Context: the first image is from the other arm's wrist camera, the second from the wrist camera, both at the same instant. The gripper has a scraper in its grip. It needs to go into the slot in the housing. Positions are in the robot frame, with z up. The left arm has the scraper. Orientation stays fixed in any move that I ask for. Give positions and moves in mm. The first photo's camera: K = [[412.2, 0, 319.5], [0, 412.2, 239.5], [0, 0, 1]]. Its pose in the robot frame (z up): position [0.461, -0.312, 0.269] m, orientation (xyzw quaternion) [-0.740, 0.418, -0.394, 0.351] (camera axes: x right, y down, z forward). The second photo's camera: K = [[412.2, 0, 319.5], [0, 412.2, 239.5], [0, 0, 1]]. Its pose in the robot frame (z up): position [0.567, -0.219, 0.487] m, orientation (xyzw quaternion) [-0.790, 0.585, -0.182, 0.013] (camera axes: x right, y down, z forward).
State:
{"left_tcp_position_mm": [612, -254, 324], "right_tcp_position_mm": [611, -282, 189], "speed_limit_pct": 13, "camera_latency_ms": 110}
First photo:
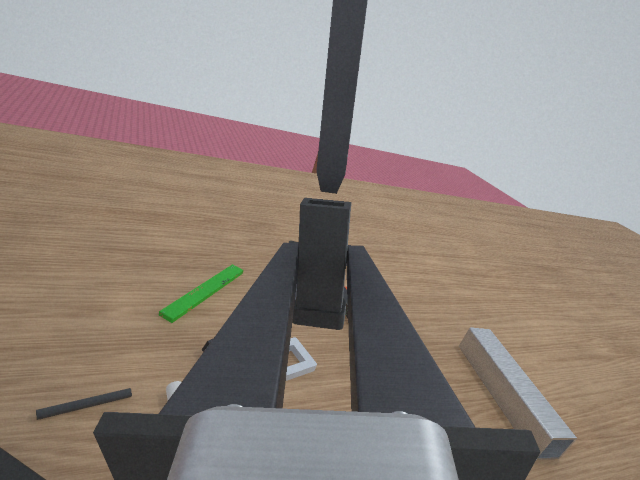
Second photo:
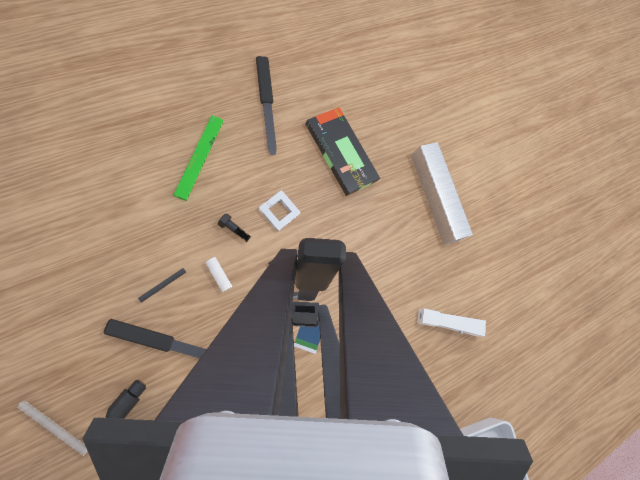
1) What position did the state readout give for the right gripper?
[611, -282, 189]
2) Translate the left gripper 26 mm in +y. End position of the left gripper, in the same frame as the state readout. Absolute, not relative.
[612, -228, 324]
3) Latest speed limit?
13%
